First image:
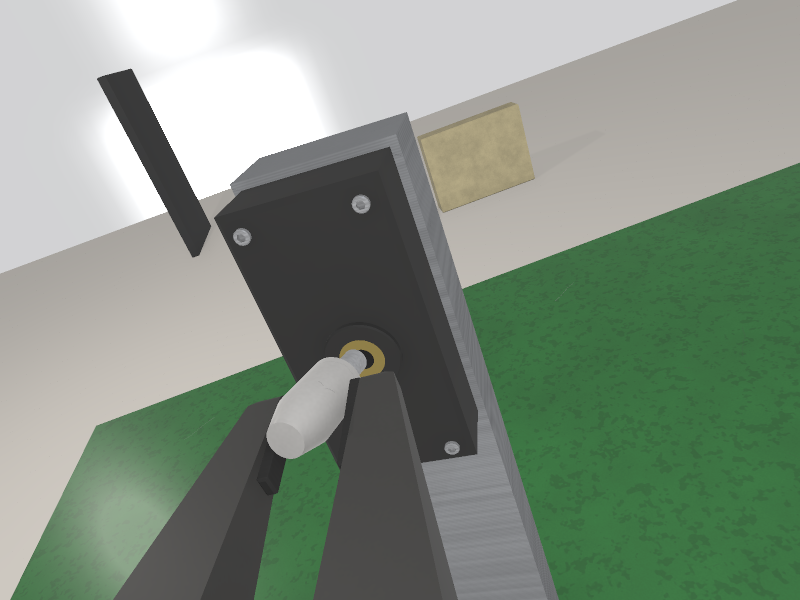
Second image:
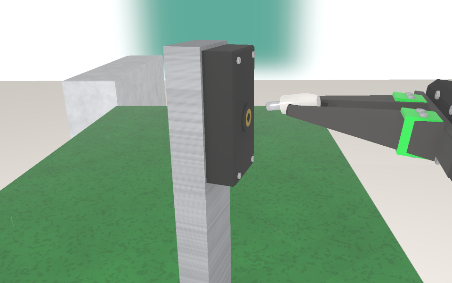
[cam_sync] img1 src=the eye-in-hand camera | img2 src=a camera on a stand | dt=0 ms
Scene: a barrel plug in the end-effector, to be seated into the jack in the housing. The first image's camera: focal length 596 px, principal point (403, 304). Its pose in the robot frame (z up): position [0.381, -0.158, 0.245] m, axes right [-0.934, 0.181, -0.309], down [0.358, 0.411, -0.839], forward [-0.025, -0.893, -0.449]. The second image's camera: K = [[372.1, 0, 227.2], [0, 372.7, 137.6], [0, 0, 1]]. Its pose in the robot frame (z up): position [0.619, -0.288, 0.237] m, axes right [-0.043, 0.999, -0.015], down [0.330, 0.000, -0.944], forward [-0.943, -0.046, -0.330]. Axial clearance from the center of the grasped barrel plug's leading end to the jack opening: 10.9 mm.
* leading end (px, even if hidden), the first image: (356, 359)
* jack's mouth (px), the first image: (362, 359)
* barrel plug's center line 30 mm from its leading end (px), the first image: (293, 431)
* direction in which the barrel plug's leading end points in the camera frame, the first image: [0.31, -0.35, 0.88]
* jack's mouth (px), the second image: (248, 117)
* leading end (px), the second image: (266, 106)
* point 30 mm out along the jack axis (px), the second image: (295, 121)
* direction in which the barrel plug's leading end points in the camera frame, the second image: [-0.86, 0.04, 0.52]
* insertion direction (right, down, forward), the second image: [-0.94, -0.10, 0.33]
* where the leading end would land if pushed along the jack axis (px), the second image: (250, 105)
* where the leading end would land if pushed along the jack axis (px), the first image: (364, 332)
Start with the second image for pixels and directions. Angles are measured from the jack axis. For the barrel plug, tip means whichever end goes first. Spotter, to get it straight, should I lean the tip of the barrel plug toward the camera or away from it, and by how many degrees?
Toward the camera, 11°
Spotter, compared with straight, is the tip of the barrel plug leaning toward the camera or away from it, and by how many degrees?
Away from the camera, 11°
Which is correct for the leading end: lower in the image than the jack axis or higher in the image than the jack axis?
higher
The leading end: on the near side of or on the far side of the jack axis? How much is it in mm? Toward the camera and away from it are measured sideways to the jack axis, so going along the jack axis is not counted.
far side, 1.2 mm
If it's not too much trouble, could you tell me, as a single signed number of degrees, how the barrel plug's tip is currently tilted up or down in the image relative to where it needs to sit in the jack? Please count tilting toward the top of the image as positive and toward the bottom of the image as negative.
-9°
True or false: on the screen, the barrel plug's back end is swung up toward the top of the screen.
True
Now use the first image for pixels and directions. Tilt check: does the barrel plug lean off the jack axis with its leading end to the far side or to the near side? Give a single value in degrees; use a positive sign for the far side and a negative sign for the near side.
5
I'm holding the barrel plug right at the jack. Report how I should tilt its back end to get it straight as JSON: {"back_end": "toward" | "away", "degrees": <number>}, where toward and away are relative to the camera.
{"back_end": "away", "degrees": 5}
